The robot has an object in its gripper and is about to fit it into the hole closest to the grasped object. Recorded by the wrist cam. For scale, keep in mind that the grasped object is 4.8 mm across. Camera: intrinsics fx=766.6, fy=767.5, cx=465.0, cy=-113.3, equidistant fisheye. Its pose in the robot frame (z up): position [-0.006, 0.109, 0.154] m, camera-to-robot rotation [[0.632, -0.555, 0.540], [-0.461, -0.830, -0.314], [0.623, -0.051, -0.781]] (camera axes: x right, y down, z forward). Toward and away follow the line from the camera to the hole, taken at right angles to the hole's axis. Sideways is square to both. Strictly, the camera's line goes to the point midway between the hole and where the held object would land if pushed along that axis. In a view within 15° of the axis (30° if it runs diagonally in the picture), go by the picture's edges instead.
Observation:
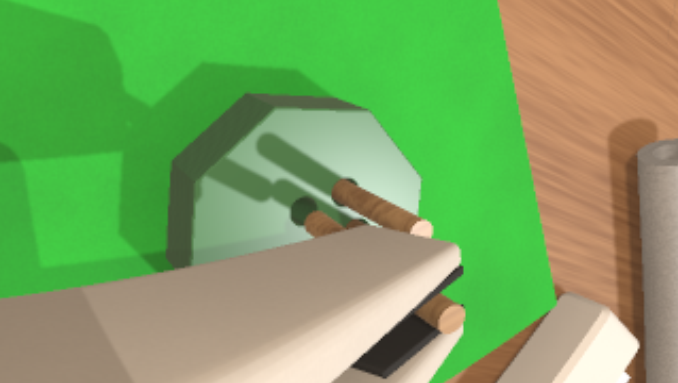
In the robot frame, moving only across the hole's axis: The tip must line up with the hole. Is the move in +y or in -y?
-y
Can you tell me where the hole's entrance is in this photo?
(304, 211)
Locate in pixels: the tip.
(316, 223)
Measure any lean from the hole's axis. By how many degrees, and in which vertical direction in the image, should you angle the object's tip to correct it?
2° down
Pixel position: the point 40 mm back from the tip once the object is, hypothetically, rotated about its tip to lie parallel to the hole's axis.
(450, 305)
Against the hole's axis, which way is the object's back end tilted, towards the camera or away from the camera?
away
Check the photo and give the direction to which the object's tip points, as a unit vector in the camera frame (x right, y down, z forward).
[-0.62, -0.01, 0.78]
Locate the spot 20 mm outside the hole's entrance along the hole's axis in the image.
(357, 245)
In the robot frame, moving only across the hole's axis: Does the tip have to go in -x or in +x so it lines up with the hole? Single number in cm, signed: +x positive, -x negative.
0.1
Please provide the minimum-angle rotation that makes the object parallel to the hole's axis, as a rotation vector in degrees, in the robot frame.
[-3, 2, 0]
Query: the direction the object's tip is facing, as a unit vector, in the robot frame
[0.03, 0.05, -1.00]
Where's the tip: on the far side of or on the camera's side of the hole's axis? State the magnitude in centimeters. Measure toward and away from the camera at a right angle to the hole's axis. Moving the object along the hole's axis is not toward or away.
camera's side, 0.3 cm
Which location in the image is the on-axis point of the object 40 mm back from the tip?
(450, 318)
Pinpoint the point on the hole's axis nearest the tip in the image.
(328, 227)
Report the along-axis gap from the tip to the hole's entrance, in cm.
1.0 cm
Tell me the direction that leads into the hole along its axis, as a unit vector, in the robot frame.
[0.00, 0.00, -1.00]
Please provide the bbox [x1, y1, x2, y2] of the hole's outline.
[290, 197, 318, 226]
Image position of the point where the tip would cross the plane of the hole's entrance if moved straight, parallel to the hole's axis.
(292, 207)
